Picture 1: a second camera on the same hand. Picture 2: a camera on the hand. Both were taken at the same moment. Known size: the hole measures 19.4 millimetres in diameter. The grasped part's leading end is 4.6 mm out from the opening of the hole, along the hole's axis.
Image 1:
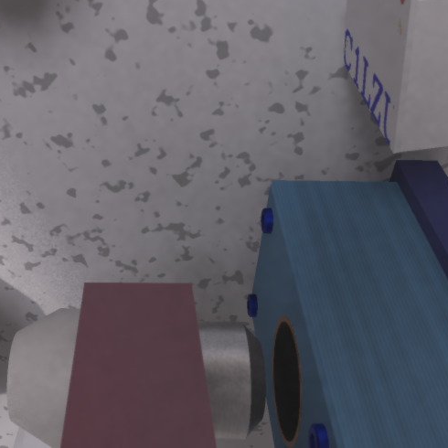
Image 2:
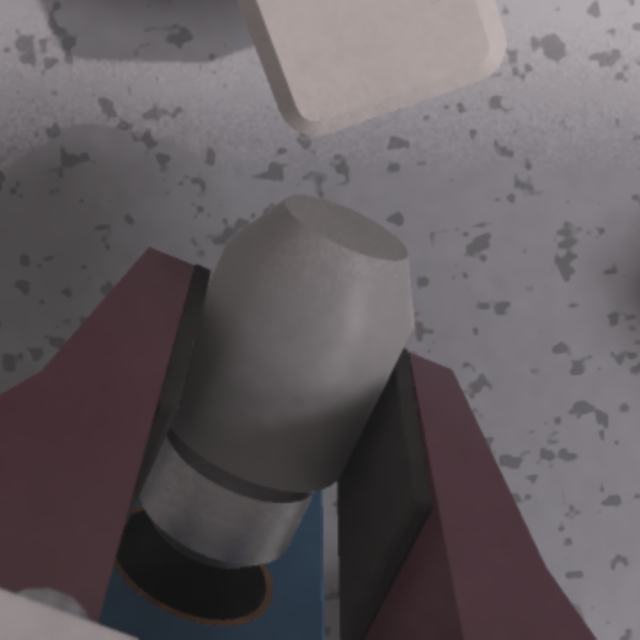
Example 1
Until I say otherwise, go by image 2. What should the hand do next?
It's lined up and straight, so guide it straight in.
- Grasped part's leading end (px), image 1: [258, 379]
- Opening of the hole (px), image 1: [285, 380]
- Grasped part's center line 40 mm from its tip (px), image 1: [19, 375]
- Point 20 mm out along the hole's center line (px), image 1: [166, 378]
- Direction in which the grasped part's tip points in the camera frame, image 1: [1.00, 0.01, -0.01]
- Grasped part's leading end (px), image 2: [205, 529]
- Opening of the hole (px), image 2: [190, 562]
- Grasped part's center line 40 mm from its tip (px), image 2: [344, 231]
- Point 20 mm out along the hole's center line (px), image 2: [256, 419]
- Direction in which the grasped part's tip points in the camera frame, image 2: [-0.40, 0.88, 0.23]
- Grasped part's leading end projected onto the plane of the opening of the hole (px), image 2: [190, 562]
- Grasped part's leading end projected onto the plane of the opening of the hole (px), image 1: [285, 379]
